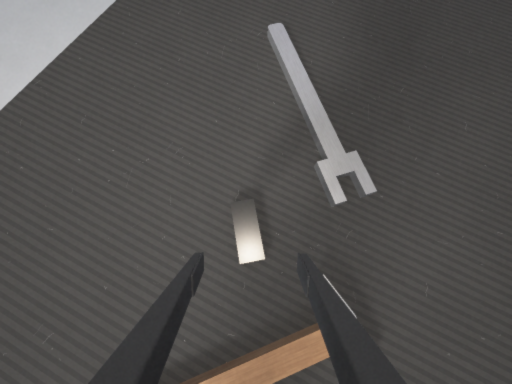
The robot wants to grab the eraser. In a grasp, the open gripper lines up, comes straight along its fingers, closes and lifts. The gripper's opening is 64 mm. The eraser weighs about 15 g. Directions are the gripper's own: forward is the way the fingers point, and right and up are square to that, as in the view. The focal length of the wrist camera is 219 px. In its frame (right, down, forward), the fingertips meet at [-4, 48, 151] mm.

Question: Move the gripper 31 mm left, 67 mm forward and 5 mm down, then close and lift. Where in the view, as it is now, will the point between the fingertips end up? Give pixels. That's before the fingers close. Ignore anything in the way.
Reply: [219, 230]

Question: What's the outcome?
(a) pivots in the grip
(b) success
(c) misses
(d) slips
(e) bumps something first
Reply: e
